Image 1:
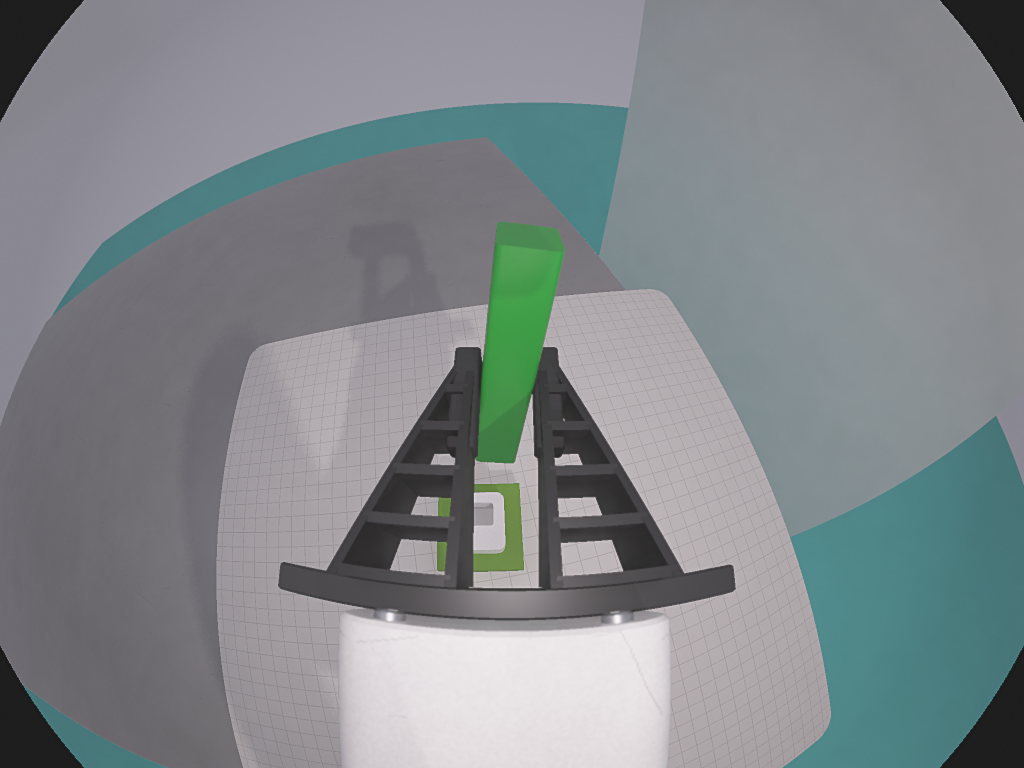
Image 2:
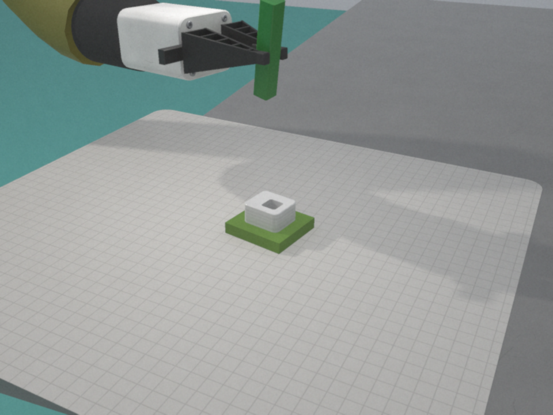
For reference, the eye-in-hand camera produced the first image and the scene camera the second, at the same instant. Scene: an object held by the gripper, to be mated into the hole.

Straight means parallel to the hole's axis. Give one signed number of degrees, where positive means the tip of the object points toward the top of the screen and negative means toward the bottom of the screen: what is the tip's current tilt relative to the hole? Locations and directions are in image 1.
-10

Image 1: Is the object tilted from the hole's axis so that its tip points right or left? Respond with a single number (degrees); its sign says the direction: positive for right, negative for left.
-6

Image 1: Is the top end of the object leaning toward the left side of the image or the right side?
Right side

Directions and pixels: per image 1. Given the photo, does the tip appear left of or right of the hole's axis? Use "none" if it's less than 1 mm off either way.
right

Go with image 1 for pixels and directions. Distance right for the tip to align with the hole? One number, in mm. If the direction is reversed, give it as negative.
-9

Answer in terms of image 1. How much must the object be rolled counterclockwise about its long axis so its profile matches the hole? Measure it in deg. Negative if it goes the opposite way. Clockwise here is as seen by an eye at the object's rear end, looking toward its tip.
3

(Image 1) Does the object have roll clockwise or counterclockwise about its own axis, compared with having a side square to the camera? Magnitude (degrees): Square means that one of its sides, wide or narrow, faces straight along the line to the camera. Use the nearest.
counterclockwise, 6 degrees
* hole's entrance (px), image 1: (481, 513)
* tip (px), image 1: (495, 446)
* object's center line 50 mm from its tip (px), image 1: (518, 302)
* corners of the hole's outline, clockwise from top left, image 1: (469, 502), (493, 502), (493, 525), (469, 525)
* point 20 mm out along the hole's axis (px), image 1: (478, 504)
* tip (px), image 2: (264, 94)
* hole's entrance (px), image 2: (272, 204)
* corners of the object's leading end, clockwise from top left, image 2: (252, 94), (263, 88), (277, 94), (266, 101)
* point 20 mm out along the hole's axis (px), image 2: (272, 180)
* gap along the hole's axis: 88 mm
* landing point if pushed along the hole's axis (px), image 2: (264, 208)
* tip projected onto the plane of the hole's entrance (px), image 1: (498, 514)

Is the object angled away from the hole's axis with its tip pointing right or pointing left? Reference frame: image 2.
left

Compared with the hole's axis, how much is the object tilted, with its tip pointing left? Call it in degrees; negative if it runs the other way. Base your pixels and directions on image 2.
4
